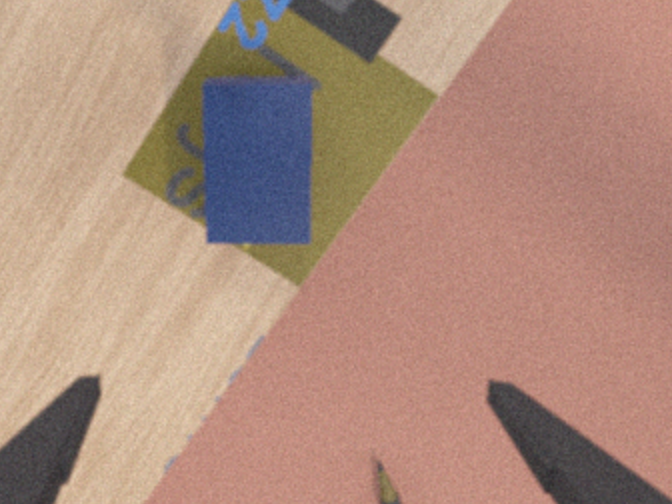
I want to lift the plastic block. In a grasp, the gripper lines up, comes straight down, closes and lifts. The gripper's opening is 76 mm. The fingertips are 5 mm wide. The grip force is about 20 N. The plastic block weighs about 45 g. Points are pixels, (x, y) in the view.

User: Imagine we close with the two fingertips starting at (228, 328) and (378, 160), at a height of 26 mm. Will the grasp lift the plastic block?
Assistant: No
